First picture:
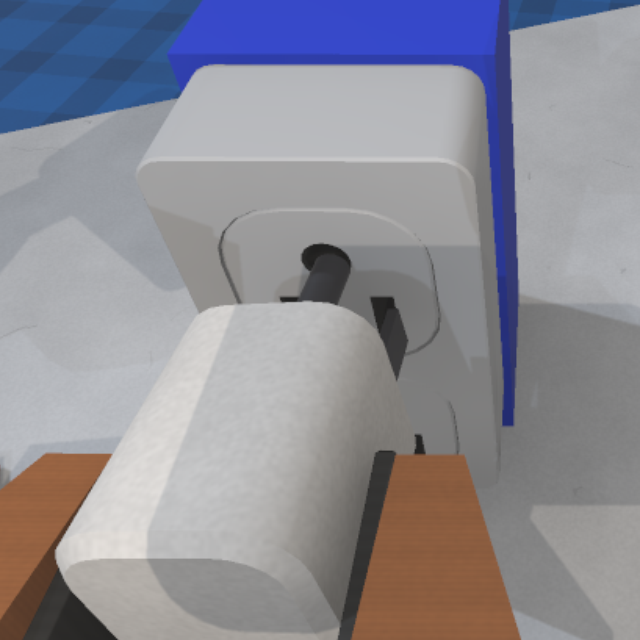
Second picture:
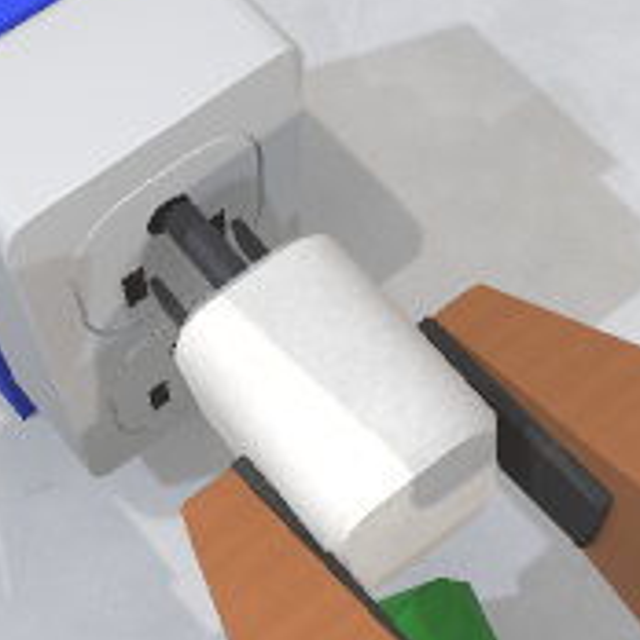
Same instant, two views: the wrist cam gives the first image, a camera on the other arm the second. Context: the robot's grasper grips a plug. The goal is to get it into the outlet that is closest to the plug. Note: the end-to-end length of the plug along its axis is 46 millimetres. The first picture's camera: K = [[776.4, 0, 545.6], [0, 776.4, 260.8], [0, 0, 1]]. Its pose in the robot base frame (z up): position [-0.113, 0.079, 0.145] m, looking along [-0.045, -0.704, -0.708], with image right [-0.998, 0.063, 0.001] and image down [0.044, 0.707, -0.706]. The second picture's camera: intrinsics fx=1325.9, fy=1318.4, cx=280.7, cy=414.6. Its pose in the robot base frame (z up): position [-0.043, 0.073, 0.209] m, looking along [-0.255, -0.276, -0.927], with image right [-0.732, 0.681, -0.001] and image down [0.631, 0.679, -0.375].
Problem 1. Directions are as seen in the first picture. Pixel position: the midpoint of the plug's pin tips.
(345,298)
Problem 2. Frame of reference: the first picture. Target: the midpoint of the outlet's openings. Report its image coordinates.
(334,291)
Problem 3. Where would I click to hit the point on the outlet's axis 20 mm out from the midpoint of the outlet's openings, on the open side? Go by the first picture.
(302,413)
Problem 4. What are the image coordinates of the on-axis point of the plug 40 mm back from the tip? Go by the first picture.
(239,570)
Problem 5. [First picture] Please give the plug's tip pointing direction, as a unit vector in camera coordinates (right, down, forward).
[0.06, -0.63, 0.77]
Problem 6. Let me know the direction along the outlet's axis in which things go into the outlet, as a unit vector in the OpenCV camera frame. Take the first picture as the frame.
[0.00, -0.71, 0.71]
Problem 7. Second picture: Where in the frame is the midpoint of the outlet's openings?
(172,239)
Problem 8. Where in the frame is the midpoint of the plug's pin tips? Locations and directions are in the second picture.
(188,239)
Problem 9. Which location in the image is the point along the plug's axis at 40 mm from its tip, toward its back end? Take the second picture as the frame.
(388,474)
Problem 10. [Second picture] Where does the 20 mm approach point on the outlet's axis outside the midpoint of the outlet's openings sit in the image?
(275,353)
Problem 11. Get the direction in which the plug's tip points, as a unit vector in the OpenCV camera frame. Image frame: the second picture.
[-0.58, -0.71, 0.40]
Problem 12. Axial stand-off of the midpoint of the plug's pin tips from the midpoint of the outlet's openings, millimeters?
1.0 mm
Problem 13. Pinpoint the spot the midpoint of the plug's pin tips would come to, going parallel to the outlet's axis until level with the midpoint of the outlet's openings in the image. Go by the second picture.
(183,233)
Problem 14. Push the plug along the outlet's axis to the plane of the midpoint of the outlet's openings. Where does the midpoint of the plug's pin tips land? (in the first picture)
(347,292)
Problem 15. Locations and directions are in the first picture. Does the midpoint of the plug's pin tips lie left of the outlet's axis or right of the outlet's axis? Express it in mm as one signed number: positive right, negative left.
1.7
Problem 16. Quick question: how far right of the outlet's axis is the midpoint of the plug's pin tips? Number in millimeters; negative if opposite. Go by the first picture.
1.7
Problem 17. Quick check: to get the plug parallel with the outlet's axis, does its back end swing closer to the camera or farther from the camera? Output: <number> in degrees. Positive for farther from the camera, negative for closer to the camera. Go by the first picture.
4
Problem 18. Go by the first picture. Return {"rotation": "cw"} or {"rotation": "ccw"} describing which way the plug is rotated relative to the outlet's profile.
{"rotation": "ccw"}
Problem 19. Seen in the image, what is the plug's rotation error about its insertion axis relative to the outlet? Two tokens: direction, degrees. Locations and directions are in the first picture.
anticlockwise 7
